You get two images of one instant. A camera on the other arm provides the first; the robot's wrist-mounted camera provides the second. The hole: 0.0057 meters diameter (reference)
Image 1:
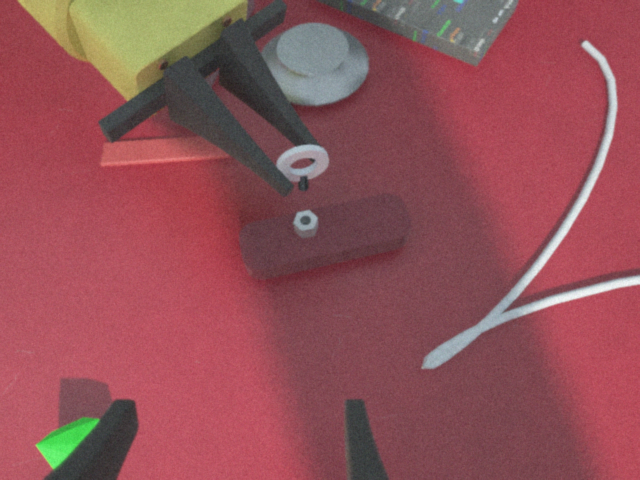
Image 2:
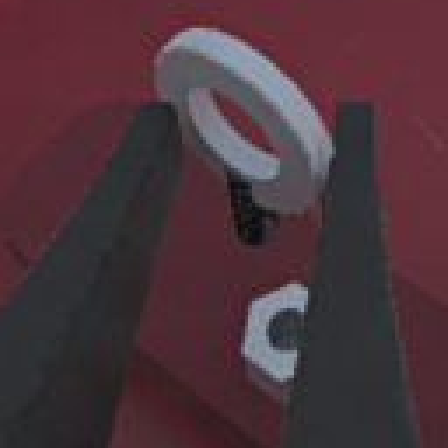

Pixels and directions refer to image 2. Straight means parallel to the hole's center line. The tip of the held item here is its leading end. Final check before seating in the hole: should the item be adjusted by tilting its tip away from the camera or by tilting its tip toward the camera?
It should be adjusted by tilting its tip 3° away from the camera.
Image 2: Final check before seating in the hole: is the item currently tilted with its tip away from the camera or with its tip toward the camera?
It is tilted with its tip 3° toward the camera.
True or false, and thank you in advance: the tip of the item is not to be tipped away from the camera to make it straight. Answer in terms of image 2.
False
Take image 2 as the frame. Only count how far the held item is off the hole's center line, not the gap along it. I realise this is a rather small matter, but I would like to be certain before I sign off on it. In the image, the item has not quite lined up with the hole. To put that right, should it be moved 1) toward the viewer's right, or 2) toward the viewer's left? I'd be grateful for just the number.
1
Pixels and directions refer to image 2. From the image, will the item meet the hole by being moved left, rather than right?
No
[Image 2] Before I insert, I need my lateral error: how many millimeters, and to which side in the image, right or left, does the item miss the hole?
1 mm, left
